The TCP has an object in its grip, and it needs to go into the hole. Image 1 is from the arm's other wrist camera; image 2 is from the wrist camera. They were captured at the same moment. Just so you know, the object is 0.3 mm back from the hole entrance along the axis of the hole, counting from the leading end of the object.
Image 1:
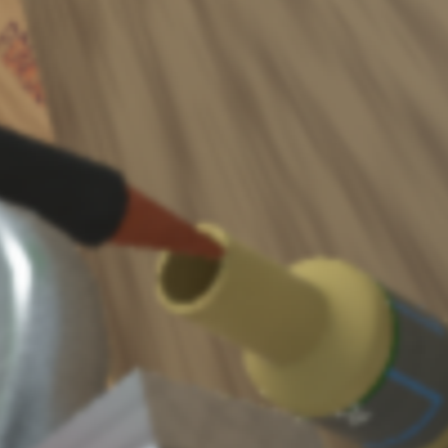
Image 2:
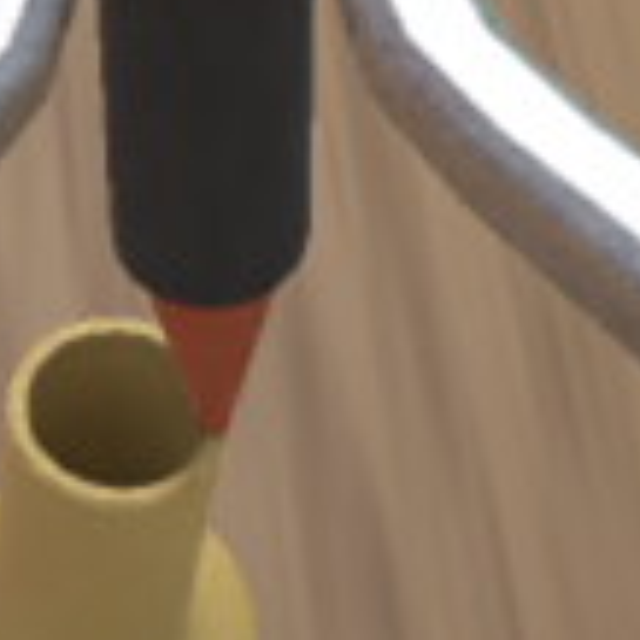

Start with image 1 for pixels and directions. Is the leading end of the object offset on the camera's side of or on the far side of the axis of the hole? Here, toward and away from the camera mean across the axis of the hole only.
Camera's side
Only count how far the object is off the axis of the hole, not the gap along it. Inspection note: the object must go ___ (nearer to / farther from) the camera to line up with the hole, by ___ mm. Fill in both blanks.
Farther from, 5 mm
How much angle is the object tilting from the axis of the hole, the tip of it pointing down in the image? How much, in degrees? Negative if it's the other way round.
-8
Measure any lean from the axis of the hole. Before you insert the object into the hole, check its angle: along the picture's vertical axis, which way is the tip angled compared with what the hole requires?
Up
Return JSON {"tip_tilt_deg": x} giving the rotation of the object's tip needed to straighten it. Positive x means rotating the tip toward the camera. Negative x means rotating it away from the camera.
{"tip_tilt_deg": -2}
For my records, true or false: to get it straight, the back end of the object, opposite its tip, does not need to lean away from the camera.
True
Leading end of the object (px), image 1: [222, 251]
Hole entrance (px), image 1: [190, 267]
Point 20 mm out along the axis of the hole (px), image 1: [101, 218]
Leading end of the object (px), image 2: [214, 424]
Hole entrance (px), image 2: [118, 407]
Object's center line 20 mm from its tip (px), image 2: [210, 260]
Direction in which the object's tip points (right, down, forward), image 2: [0.01, 0.72, 0.70]
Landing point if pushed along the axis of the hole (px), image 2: [213, 427]
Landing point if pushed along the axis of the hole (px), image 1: [223, 252]
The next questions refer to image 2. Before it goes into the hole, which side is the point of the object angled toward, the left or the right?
It's angled toward the right.
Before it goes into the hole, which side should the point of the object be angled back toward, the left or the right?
It should be angled back toward the left.
